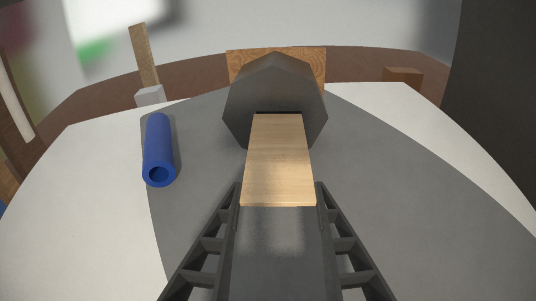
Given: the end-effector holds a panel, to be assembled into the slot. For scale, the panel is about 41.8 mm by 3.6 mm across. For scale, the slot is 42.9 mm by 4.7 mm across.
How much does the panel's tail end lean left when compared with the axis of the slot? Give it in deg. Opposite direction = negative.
-3

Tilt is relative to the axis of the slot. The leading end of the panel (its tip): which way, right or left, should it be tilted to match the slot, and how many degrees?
Right, 3°

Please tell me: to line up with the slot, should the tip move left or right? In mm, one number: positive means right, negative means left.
1.0

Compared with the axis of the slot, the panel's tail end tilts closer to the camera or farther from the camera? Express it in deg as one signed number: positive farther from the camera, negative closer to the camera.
-1

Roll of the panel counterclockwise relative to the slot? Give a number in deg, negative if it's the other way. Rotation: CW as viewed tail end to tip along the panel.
-2

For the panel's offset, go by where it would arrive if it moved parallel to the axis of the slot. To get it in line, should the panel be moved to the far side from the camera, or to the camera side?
To the far side from the camera, 5.4 mm.

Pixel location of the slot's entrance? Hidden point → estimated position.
[278, 113]

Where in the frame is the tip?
[277, 115]

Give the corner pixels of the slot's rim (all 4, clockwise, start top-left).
[256, 111], [301, 111], [301, 115], [256, 115]

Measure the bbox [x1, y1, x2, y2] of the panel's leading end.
[253, 113, 301, 117]

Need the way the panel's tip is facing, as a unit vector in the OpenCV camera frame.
[0.03, -0.63, 0.78]

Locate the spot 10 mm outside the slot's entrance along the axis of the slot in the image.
[278, 118]

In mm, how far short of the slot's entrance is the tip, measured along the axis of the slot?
13.0 mm

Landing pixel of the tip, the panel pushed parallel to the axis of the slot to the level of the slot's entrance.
[278, 108]

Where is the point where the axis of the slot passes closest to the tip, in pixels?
[278, 120]

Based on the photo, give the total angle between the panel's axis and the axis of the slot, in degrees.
3°
